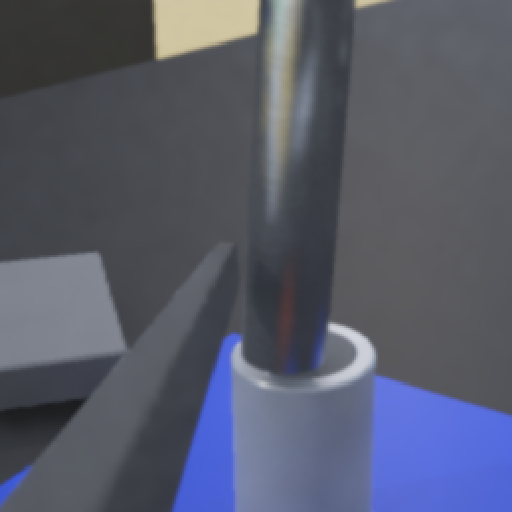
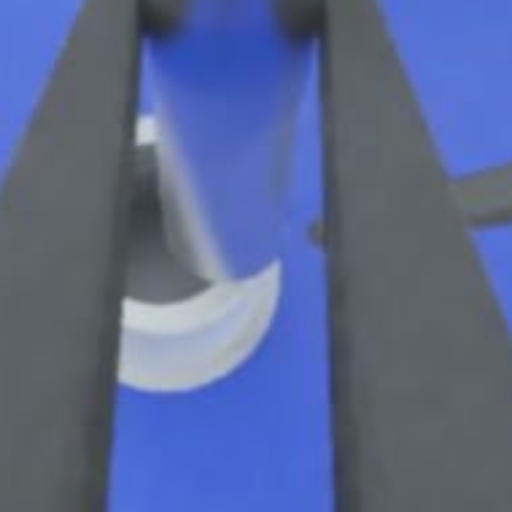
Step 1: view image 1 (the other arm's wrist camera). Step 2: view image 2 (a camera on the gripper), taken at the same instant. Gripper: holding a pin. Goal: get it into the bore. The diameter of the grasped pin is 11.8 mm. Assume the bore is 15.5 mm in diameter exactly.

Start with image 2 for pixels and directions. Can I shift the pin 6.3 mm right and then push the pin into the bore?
No. That move goes the wrong way. Swing the pin's rear end 4 degrees down in the image, pivoting on its bottom. Shift the pin 6.3 mm left. Then slide it straight in.
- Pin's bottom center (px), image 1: (283, 352)
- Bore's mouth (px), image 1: (303, 352)
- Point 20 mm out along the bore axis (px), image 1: (303, 223)
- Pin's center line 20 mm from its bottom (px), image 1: (292, 219)
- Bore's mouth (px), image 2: (159, 222)
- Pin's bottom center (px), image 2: (226, 219)
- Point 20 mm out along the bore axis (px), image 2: (154, 182)
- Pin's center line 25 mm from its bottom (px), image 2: (228, 145)
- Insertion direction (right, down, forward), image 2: [0.02, 0.34, 0.94]
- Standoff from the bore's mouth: 3.1 mm
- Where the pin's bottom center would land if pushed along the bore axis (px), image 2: (226, 225)
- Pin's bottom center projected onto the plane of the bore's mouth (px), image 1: (283, 372)

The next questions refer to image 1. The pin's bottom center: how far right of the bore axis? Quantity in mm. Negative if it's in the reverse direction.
-2.8
